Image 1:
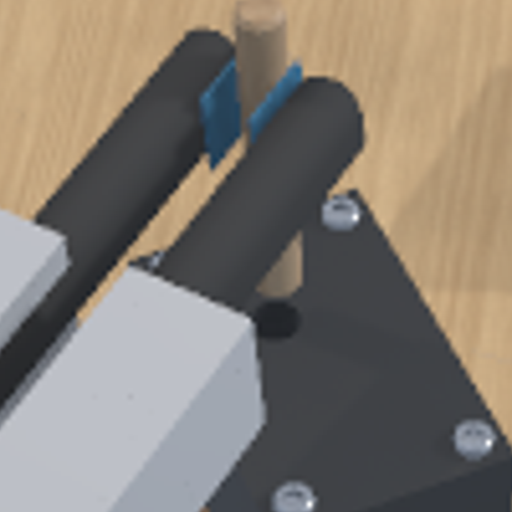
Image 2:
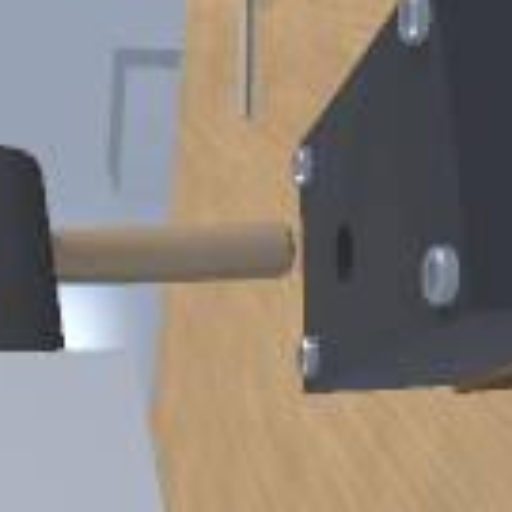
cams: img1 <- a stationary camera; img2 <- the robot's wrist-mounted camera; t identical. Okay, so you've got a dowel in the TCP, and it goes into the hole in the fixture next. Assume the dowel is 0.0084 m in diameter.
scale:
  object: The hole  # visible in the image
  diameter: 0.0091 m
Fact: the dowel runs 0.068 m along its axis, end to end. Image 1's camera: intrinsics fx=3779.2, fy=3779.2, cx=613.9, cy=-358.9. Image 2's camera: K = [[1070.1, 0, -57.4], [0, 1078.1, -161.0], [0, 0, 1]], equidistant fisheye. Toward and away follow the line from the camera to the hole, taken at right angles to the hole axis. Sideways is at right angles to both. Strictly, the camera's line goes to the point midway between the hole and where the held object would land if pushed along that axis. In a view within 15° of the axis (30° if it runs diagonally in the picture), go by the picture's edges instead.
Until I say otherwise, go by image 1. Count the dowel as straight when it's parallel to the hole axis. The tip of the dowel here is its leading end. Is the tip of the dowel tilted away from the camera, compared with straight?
Yes
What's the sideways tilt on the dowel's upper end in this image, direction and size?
Left, 2.1°
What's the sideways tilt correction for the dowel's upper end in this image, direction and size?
Right, 2.1°
